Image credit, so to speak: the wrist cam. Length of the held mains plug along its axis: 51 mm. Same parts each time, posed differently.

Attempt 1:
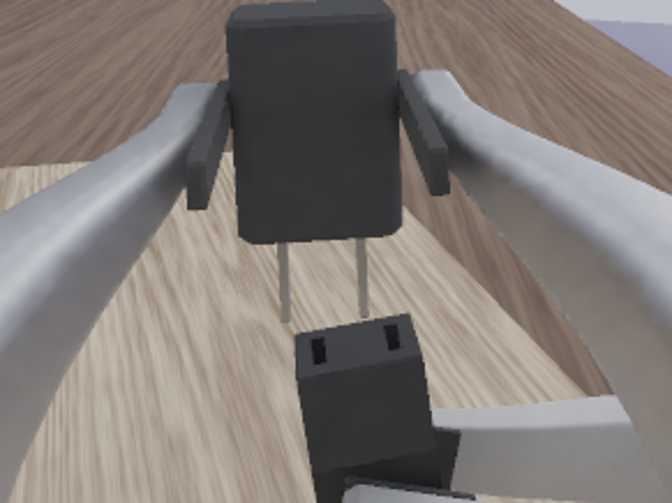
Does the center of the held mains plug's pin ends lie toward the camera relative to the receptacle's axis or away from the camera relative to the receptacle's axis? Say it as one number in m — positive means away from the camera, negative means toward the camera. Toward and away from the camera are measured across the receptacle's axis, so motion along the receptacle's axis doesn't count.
-0.0013

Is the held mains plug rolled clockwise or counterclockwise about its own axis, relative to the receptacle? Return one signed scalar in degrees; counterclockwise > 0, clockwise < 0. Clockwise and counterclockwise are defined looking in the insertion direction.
-2

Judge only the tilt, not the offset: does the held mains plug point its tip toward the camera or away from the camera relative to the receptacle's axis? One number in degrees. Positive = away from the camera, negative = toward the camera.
-1

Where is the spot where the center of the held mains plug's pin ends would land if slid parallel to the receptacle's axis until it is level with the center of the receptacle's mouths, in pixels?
[331, 353]

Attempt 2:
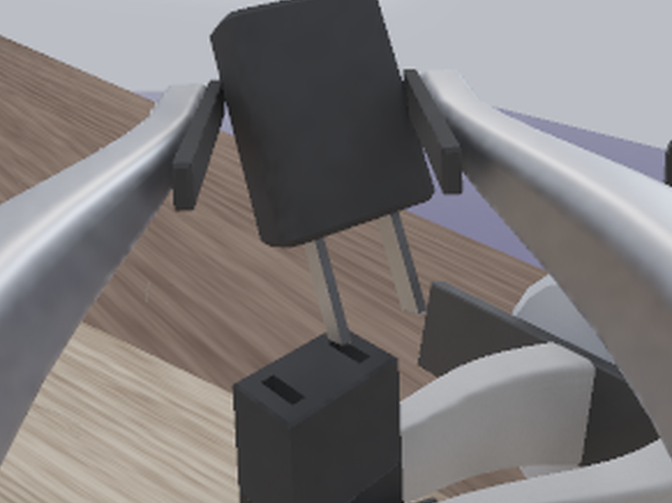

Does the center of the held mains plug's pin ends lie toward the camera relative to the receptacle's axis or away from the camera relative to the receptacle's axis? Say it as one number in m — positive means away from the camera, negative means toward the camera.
0.0046

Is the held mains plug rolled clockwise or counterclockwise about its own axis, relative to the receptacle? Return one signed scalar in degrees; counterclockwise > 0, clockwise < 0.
-20

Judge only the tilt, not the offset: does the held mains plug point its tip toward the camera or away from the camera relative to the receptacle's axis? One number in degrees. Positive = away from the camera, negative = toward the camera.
-19

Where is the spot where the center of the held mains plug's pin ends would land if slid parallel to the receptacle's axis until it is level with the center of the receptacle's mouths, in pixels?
[379, 346]
